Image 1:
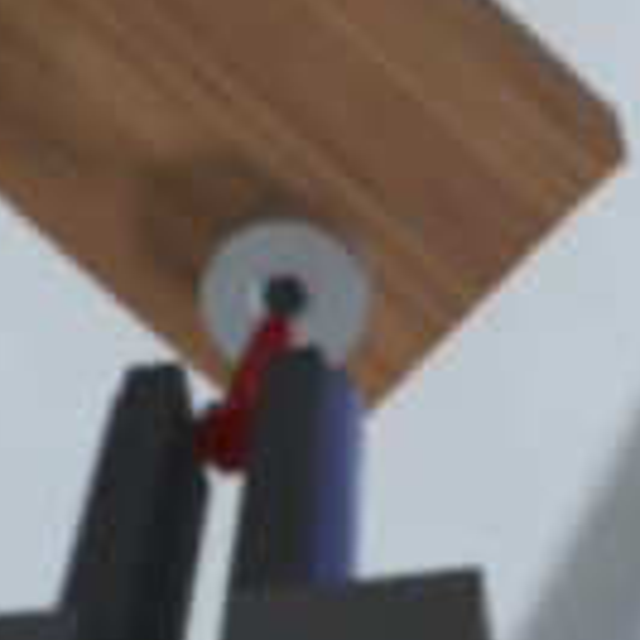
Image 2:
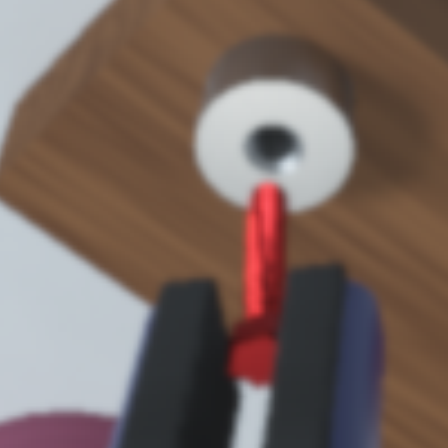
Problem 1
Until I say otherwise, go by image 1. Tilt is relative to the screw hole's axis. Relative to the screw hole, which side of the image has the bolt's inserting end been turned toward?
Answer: Right
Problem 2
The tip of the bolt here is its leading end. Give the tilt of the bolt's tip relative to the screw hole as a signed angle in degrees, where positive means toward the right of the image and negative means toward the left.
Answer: +2°
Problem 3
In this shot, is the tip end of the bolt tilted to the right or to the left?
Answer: It's tilted to the right.
